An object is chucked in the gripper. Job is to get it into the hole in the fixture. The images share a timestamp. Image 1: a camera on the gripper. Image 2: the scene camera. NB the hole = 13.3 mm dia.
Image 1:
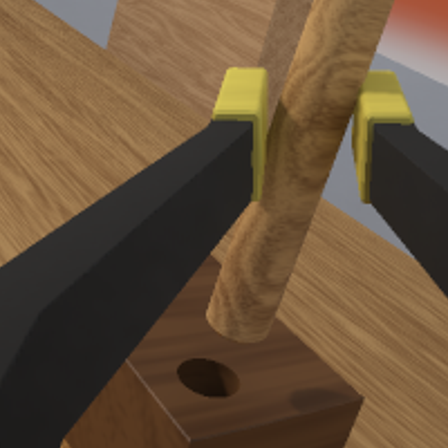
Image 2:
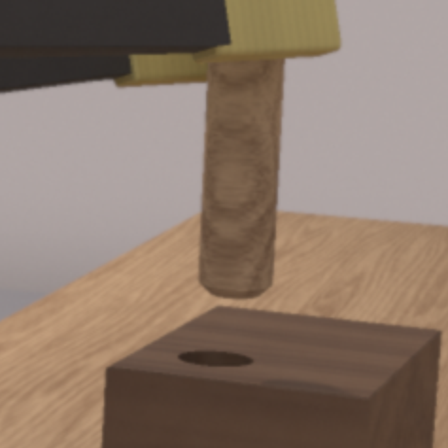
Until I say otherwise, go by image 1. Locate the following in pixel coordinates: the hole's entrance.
(208, 377)
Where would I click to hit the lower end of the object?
(234, 330)
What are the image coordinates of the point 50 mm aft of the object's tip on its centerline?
(316, 103)
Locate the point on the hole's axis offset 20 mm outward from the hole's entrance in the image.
(232, 297)
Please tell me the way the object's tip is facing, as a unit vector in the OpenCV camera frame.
[-0.32, 0.90, 0.30]
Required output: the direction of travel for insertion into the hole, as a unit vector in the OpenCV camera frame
[-0.28, 0.92, 0.26]
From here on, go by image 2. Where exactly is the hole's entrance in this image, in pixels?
(215, 358)
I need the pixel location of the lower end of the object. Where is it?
(234, 293)
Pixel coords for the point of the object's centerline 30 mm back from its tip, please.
(243, 120)
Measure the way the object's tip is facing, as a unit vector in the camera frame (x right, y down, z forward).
[-0.05, 0.98, 0.21]
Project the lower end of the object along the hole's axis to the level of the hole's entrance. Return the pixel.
(230, 360)
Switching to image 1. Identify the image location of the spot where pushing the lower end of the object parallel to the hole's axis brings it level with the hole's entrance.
(220, 376)
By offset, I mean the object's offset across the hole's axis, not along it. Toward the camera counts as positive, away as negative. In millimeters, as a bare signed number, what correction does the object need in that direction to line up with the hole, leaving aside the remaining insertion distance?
1.7
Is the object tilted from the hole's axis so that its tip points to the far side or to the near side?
Far side
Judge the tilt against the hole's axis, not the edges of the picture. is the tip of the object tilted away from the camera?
yes
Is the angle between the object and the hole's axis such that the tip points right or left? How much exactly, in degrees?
Left, 2°
